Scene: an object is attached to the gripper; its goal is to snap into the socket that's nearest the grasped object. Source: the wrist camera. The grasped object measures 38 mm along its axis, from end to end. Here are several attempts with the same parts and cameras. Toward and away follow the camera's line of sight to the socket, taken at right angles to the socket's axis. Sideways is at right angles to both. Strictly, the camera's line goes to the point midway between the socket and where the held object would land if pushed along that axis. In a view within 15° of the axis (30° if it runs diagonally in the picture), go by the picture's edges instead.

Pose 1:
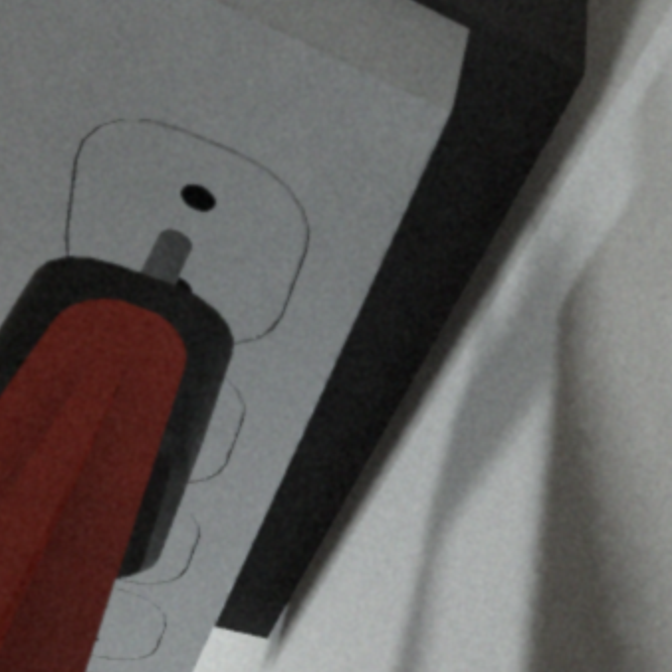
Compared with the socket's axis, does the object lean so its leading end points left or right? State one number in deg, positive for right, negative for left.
0
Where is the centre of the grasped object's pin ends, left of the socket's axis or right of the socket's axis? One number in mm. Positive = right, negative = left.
-0.2
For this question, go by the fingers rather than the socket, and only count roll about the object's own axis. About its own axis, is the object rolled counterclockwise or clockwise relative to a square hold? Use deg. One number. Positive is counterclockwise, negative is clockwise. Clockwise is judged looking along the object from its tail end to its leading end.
2
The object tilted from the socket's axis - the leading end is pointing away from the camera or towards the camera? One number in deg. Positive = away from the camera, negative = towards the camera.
0

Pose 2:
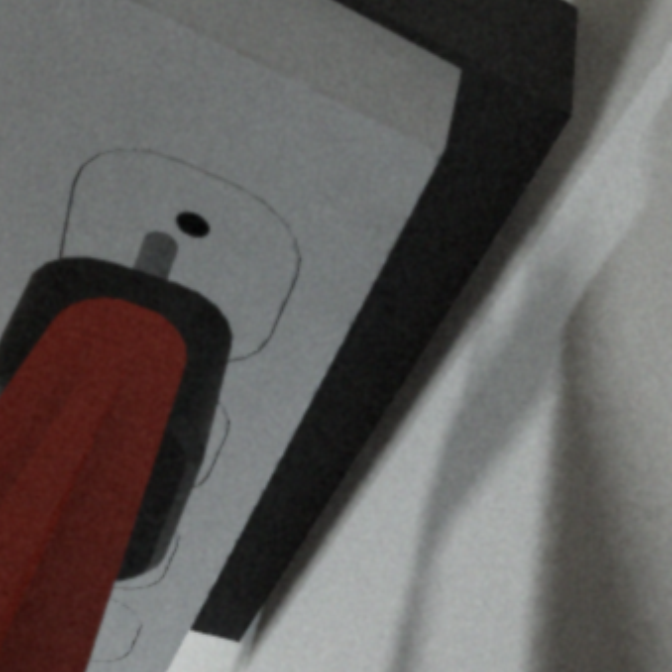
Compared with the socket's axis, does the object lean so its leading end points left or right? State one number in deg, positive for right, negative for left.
-4
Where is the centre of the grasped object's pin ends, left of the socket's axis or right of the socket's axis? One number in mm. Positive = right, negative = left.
-2.4
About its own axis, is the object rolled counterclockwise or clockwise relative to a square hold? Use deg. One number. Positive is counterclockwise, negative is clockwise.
0
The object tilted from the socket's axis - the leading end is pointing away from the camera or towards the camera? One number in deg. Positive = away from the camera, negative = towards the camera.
4

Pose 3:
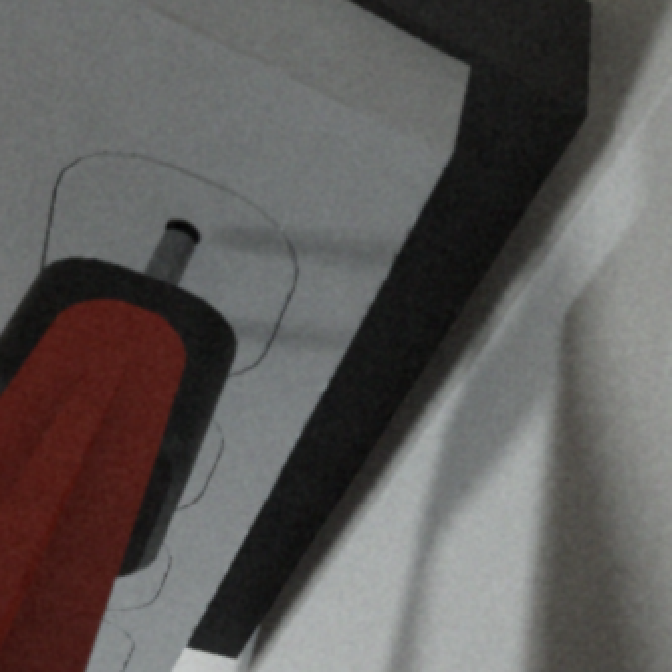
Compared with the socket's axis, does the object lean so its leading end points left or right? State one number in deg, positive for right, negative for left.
0
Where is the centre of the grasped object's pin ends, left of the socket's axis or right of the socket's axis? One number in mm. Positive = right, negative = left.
0.0
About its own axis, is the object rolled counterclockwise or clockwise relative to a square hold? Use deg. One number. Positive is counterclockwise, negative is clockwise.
0
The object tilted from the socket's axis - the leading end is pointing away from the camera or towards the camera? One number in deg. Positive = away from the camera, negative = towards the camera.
0

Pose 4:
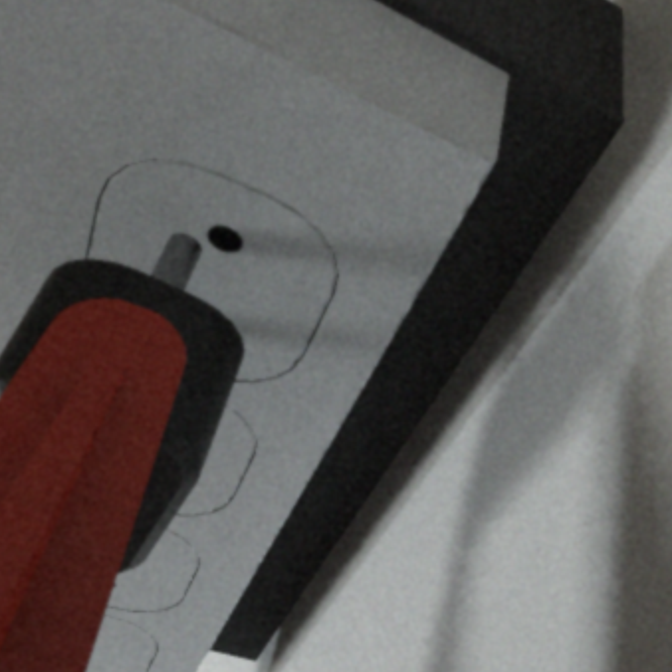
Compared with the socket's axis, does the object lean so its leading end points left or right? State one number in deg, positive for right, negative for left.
0
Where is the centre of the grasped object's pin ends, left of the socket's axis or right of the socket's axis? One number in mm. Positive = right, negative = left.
-5.1
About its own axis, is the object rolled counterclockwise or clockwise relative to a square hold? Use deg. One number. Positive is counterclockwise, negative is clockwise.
-6
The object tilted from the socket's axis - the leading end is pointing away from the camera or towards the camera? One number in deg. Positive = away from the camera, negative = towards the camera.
0

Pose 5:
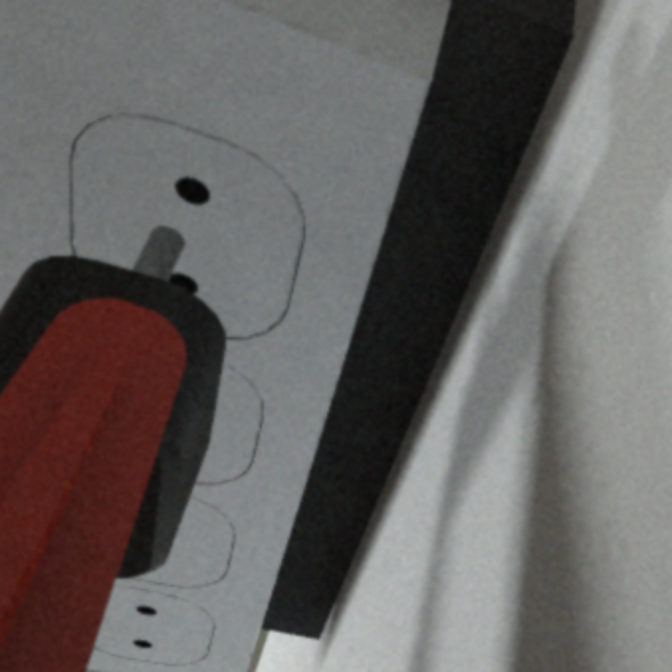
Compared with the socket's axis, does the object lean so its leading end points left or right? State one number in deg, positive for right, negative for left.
0
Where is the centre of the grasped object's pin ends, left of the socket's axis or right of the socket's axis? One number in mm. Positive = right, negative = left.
-0.1
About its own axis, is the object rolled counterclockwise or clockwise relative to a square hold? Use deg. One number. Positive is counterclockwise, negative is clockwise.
7
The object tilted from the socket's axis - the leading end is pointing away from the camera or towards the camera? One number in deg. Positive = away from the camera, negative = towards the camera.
0

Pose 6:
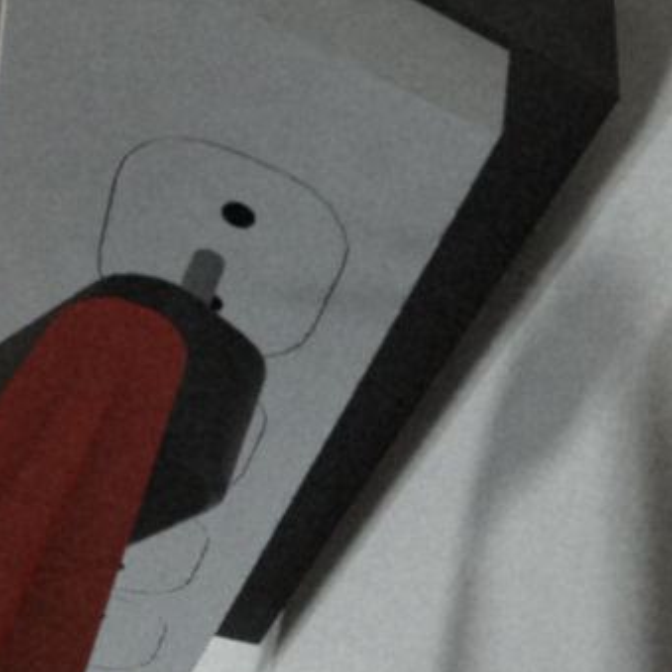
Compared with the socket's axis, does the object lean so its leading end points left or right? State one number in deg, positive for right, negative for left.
2
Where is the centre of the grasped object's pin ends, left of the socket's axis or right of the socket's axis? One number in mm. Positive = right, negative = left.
-5.7
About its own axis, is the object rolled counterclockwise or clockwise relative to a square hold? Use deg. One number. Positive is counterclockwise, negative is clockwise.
-27

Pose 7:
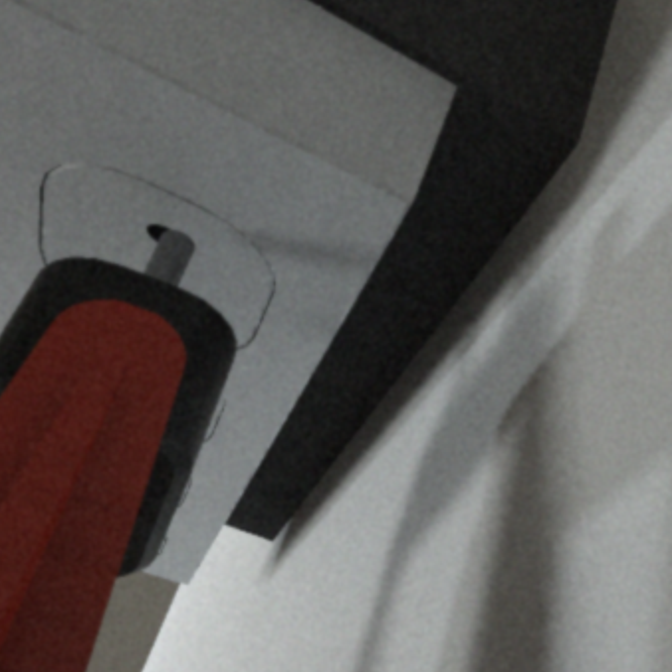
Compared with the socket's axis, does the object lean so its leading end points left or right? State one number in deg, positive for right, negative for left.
-2
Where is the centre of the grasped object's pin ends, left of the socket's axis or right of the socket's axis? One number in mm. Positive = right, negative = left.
2.0
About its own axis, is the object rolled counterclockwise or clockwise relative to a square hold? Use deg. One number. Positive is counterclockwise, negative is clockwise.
0
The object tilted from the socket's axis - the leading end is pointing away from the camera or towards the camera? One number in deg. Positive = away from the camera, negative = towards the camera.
14

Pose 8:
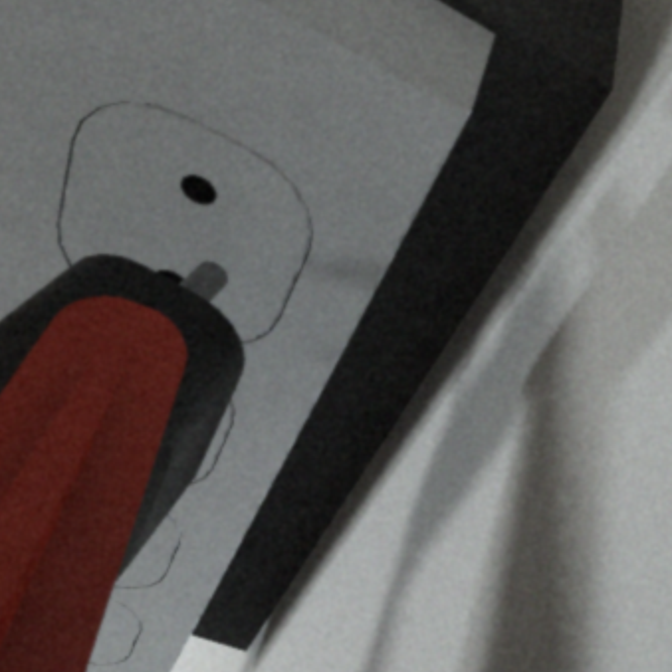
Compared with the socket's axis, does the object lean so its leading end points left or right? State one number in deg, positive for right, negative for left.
10
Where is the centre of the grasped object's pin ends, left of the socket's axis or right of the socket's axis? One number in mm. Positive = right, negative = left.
6.8
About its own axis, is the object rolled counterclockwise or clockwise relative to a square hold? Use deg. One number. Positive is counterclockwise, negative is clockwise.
1
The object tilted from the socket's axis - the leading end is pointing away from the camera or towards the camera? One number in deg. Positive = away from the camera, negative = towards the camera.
7
